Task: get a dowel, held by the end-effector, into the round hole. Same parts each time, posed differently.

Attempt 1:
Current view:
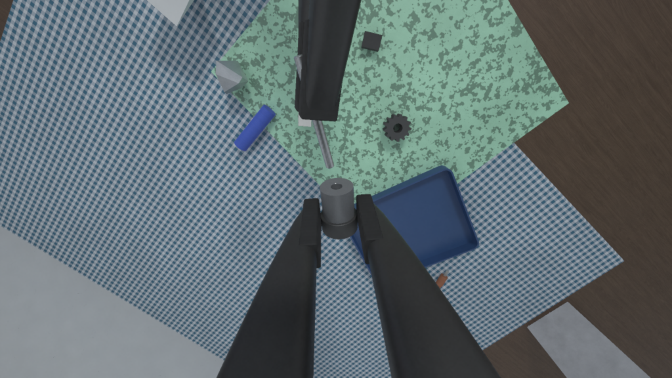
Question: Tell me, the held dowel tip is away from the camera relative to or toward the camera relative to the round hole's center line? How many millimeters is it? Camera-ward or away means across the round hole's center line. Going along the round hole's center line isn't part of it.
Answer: Away, 8 mm
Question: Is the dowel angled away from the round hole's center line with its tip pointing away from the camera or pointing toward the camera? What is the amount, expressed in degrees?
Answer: Away, 3°
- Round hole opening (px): (336, 186)
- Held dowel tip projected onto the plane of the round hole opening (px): (331, 178)

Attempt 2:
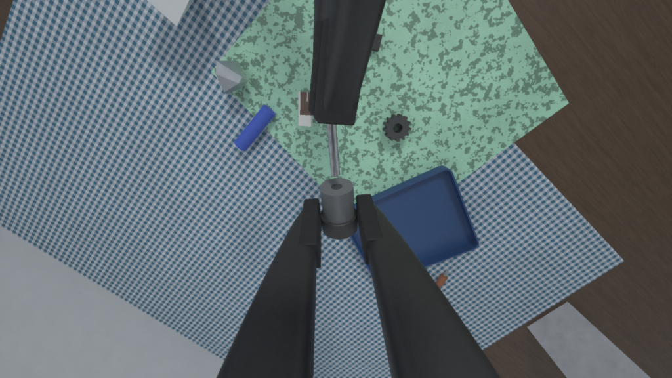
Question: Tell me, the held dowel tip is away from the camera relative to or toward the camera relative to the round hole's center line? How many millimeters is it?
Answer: 0 mm
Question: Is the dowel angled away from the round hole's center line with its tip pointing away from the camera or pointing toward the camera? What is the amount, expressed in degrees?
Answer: 0°
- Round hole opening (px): (336, 186)
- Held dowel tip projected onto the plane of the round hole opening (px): (336, 186)
